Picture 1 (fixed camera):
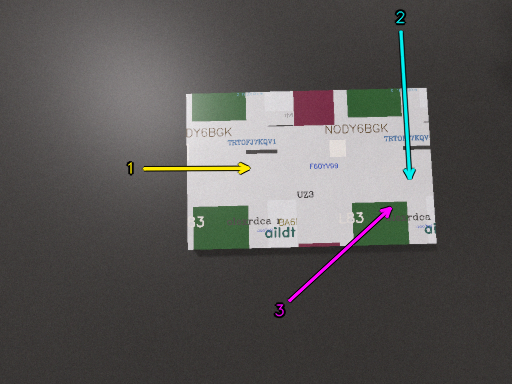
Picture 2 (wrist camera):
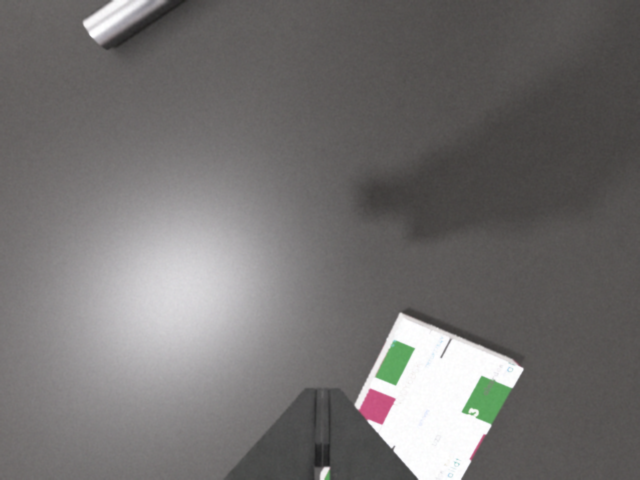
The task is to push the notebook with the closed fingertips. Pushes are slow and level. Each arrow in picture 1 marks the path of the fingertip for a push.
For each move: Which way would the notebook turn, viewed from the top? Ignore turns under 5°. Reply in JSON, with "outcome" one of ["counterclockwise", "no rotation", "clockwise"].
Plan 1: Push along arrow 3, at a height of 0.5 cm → {"outcome": "counterclockwise"}
